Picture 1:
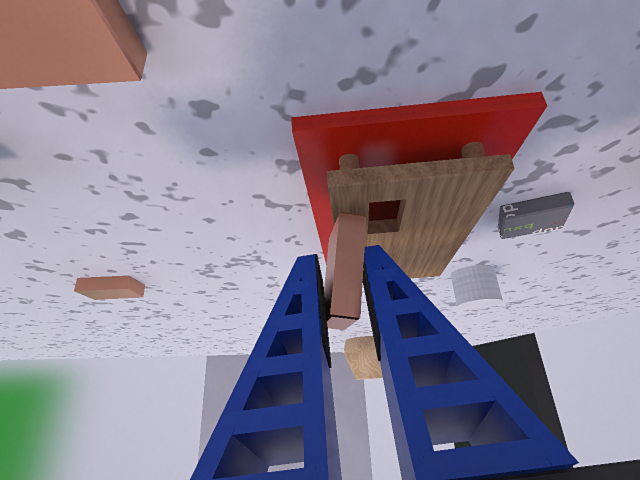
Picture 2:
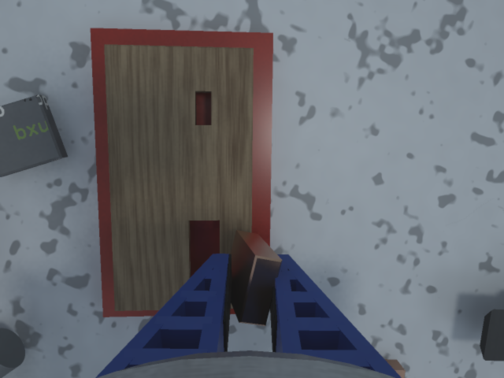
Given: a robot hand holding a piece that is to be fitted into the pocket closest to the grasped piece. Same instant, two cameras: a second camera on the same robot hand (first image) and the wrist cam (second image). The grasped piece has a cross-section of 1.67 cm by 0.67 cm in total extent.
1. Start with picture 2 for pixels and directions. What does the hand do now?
Swing the piece's tail end 9° left, pivoting on its tip. Twist it 13° counterclockwise, as seen from its tail end. Shift the piece 11 mm left and 1 mm closer to the camera. Then push it straight in.
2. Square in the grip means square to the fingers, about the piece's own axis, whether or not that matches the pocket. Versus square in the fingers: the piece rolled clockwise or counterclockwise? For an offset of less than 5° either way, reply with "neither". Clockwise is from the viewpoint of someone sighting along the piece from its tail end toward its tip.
clockwise
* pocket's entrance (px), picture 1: (385, 218)
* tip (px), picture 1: (346, 226)
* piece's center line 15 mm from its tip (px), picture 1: (342, 280)
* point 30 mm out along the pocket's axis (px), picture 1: (400, 330)
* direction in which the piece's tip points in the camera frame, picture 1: [0.10, -0.91, 0.40]
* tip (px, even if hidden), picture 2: (240, 258)
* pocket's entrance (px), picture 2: (204, 251)
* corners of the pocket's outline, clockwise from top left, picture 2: (188, 220), (219, 220), (219, 281), (189, 282)
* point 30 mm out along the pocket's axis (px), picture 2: (197, 290)
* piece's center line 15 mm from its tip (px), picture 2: (251, 275)
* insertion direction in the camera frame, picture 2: [-0.07, -0.14, 0.99]
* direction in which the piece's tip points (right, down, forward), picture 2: [-0.22, -0.14, 0.97]
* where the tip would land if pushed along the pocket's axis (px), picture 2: (240, 256)
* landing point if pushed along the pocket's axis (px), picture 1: (345, 219)
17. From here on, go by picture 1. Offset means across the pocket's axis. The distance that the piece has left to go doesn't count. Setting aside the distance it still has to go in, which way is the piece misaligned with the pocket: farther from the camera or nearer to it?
Nearer
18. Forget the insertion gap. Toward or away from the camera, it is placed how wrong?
Too much toward the camera
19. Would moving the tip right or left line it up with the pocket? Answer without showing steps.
right
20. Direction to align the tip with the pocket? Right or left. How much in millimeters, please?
11 mm right
